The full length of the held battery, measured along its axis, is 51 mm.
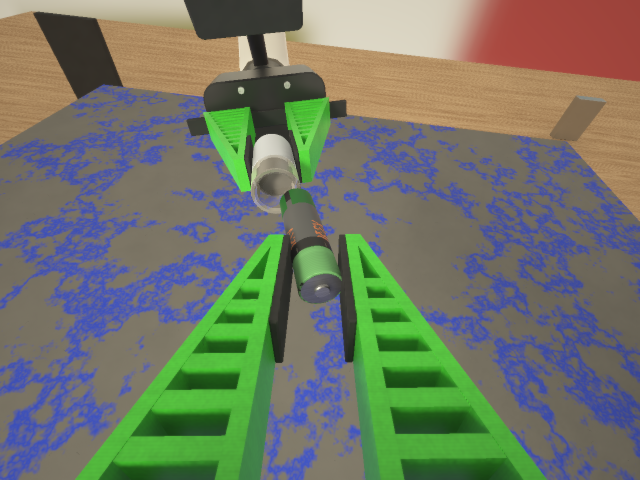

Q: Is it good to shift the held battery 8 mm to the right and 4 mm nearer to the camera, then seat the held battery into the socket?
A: No. That move goes the wrong way. Swing the held battery's tail end 3° to the left and 4° nearer to the camera, pivoting on its leading end. Move the held battery 8 mm to the left and 4 mm nearer to the camera. Then slide it straight in.

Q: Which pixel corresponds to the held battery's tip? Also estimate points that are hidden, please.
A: (296, 202)

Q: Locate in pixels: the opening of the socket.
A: (276, 192)

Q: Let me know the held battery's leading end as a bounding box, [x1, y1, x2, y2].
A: [279, 187, 312, 216]

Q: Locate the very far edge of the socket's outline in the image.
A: (279, 209)

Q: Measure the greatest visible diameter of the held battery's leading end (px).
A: 33

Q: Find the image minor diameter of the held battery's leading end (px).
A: 28

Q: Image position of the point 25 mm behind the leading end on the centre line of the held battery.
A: (306, 238)

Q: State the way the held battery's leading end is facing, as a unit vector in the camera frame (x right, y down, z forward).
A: [-0.22, -0.62, 0.75]

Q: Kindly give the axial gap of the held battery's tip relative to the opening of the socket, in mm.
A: 3

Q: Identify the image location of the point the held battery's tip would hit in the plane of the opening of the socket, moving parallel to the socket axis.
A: (295, 198)
